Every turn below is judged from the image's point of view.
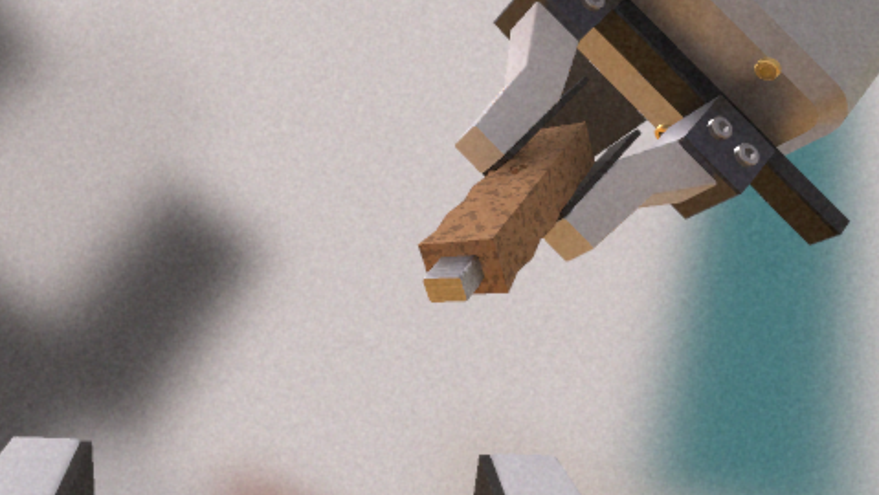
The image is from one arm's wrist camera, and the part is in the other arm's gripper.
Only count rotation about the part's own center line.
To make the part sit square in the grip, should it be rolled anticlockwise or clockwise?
Anticlockwise
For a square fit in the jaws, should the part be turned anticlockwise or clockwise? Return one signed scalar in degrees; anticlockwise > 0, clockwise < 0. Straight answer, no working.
31
